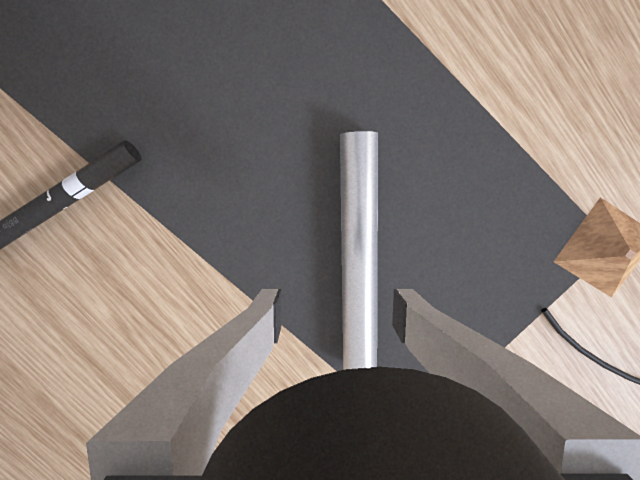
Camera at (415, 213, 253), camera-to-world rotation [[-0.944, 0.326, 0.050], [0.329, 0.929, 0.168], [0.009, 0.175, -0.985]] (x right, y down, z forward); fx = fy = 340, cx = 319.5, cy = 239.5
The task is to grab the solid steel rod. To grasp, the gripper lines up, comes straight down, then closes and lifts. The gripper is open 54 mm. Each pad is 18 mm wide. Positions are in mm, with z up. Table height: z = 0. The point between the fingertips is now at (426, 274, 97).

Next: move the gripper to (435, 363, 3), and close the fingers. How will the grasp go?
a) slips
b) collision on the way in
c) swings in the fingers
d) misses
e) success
c

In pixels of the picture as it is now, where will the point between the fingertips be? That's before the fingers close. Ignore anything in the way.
(355, 367)

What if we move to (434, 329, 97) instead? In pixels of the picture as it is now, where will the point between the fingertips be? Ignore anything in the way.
(357, 407)

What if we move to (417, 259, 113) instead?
(348, 283)

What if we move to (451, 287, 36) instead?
(303, 302)

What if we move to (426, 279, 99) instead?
(340, 317)

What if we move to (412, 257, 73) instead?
(348, 254)

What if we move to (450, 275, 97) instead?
(291, 324)

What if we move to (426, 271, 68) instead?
(332, 284)
